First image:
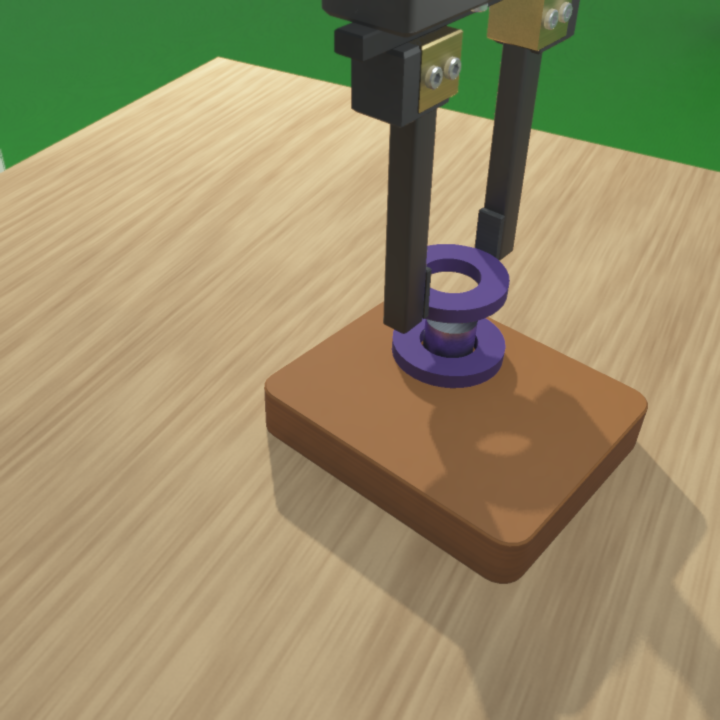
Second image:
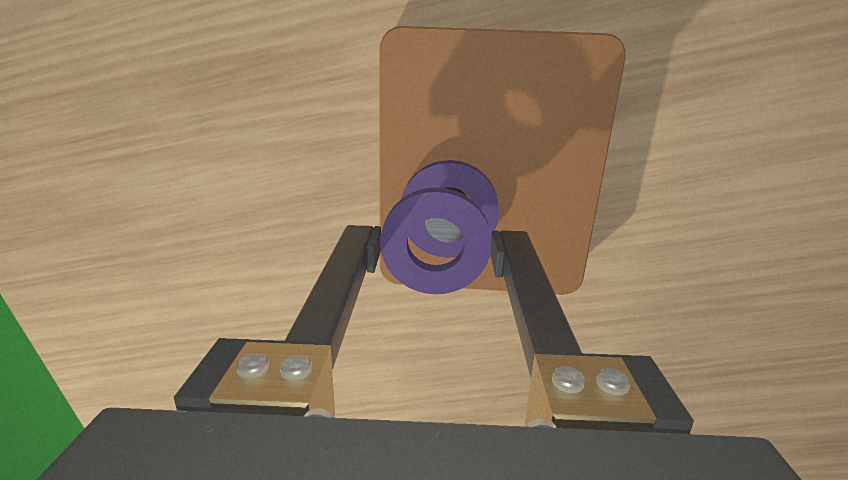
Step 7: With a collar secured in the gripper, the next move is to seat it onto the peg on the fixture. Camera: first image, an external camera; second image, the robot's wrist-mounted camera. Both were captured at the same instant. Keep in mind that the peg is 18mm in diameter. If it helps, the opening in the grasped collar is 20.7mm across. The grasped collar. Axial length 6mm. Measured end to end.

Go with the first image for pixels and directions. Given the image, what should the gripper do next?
Move the collar 2.0 mm to the right and 6.1 mm nearer to the camera. Then guide it straight on.
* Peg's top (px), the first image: (451, 317)
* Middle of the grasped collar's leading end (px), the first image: (449, 288)
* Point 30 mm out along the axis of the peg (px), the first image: (461, 242)
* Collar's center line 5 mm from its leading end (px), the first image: (450, 276)
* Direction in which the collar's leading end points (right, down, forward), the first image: [-0.01, 0.76, 0.65]
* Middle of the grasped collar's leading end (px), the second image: (435, 239)
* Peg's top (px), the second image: (448, 220)
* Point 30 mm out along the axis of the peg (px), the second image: (446, 252)
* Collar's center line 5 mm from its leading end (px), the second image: (435, 244)
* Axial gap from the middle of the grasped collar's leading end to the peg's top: 7.7 mm
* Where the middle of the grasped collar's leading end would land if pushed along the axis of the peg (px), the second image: (436, 231)
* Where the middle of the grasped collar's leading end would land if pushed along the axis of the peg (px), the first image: (447, 307)
